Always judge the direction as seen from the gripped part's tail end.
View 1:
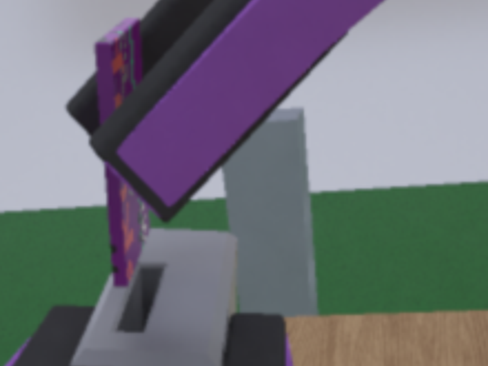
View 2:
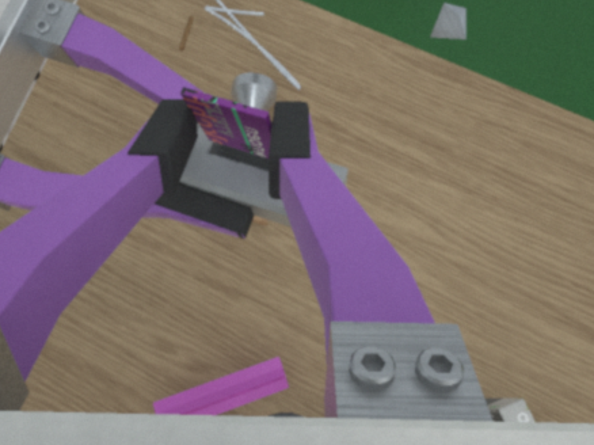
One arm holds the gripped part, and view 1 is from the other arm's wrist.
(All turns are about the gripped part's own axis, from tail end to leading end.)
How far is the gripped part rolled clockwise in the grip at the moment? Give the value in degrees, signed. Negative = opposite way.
18
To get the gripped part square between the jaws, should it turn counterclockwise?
yes
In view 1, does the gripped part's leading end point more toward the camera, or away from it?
away
